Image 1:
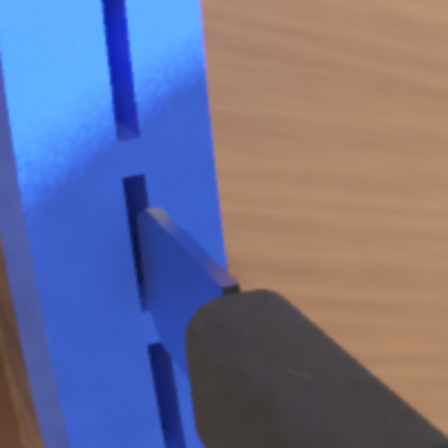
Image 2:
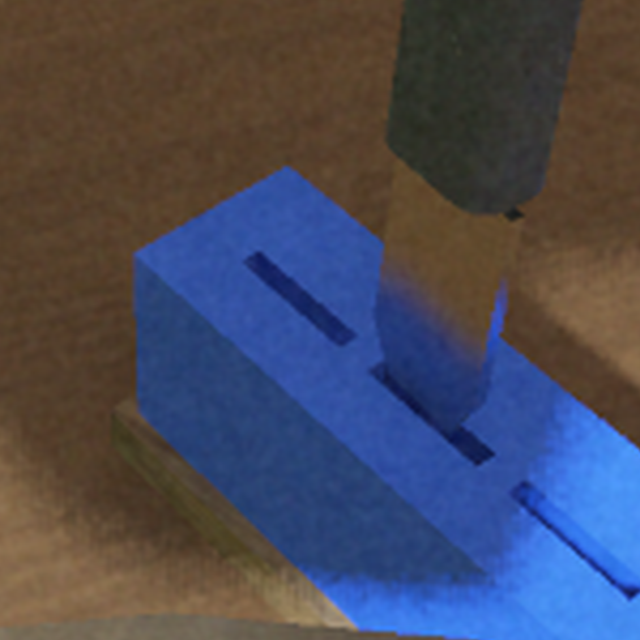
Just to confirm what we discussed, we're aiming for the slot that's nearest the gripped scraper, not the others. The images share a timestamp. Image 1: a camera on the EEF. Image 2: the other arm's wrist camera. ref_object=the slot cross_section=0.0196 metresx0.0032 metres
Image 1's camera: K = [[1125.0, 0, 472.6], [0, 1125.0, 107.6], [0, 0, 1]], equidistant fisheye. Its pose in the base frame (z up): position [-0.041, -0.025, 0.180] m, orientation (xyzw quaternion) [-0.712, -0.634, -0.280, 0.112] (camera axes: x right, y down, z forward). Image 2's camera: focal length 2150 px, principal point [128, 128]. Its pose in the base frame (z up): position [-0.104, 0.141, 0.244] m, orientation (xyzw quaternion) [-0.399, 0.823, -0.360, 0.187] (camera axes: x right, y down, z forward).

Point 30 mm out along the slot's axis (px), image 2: [449, 238]
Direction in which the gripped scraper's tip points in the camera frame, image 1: [-0.51, -0.17, 0.84]
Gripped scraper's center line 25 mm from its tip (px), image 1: [198, 321]
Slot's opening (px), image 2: [429, 411]
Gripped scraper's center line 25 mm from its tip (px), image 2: [446, 258]
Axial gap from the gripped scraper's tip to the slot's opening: 0.3 mm
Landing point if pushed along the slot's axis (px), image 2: [420, 402]
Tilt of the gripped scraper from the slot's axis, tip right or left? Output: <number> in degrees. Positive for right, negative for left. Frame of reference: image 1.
2.1
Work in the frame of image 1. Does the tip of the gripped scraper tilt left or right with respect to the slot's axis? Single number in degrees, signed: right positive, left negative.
2.1
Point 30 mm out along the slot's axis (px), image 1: [219, 325]
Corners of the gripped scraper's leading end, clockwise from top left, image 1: [136, 216], [143, 215], [152, 297], [145, 298]
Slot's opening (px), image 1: [142, 244]
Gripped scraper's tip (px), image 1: [144, 257]
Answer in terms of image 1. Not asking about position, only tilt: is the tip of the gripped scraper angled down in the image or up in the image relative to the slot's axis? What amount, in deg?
1.5° down
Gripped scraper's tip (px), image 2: [420, 401]
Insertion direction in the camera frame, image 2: [0.02, 0.74, 0.67]
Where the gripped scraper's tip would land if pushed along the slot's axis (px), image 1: [143, 256]
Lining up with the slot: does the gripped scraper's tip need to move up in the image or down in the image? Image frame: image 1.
Up
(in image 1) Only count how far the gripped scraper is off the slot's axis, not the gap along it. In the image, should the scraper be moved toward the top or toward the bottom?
Top
